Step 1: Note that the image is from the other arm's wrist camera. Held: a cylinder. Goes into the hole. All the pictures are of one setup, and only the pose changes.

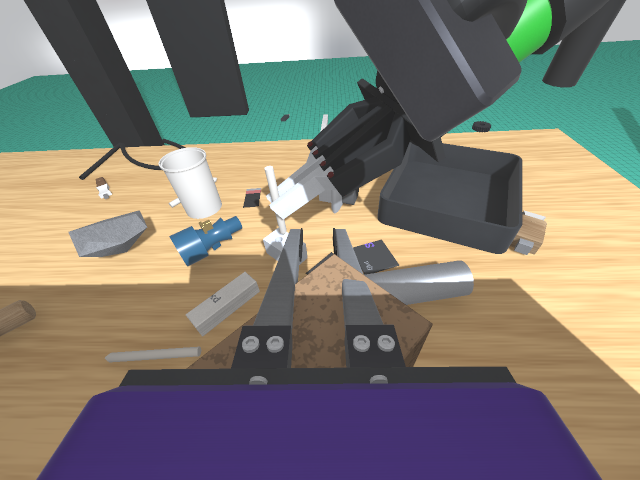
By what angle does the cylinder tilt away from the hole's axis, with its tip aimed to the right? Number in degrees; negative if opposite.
1
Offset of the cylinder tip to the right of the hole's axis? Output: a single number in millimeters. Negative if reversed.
5.5
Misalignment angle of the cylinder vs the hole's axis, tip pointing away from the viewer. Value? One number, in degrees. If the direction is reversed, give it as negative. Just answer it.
-1
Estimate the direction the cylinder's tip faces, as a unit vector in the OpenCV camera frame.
[0.07, 0.71, 0.70]

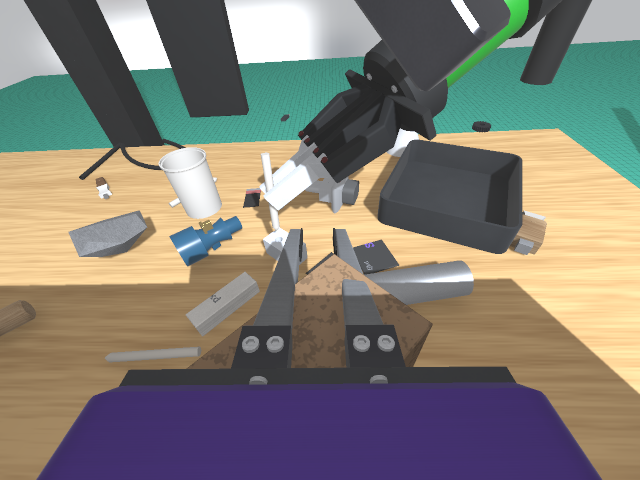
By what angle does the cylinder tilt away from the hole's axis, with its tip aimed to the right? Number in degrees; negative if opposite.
-3
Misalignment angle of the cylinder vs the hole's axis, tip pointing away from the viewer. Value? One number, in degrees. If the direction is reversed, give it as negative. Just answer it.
-10
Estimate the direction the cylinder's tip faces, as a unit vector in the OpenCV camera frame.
[0.04, 0.83, 0.56]

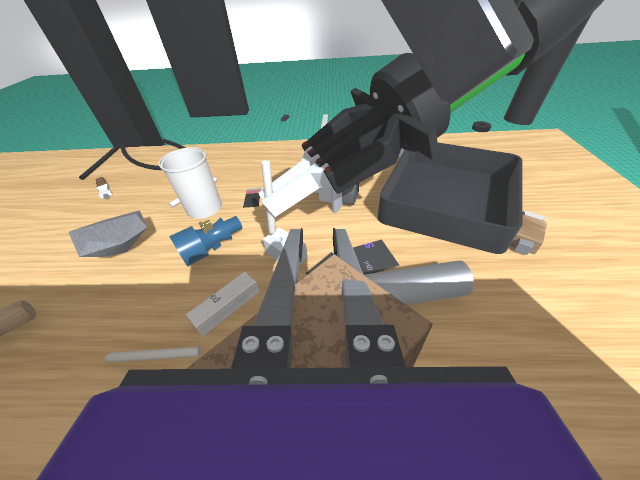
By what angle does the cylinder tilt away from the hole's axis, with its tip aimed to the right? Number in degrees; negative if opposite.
-6
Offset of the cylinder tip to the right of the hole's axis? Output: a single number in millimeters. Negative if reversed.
-4.1
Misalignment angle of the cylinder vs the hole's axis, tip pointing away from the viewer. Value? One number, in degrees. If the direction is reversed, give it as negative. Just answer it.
-2
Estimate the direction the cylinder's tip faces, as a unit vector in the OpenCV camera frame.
[-0.04, 0.75, 0.66]

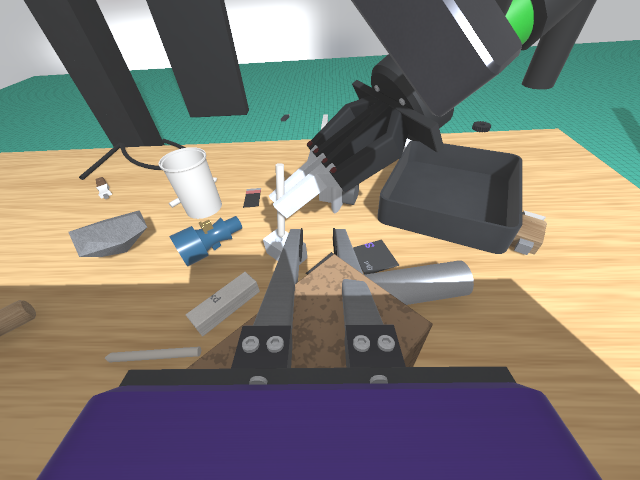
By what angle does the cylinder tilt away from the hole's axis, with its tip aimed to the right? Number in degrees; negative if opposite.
-9
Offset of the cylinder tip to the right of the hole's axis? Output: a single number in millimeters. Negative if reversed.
2.8
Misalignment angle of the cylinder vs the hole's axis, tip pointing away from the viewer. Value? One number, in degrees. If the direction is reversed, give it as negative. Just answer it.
-7
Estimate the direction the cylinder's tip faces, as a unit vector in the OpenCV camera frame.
[-0.06, 0.81, 0.58]

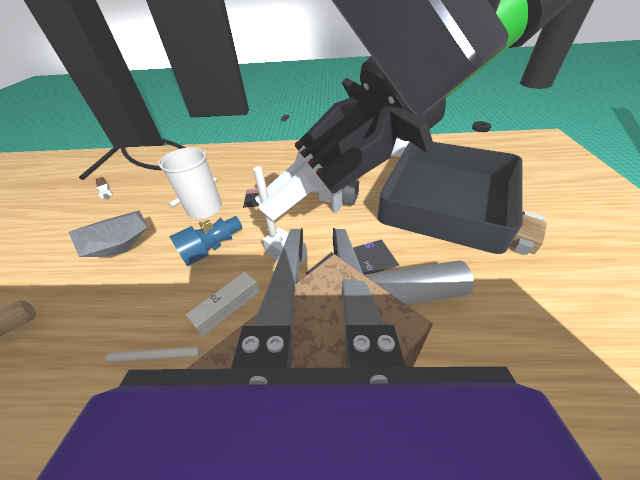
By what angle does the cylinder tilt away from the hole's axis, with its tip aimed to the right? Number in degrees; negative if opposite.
0
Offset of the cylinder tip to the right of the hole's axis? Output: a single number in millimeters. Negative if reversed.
-3.5
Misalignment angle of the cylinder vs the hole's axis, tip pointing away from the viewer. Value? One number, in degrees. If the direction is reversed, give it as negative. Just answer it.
0
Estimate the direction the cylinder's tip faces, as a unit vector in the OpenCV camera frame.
[0.06, 0.71, 0.71]
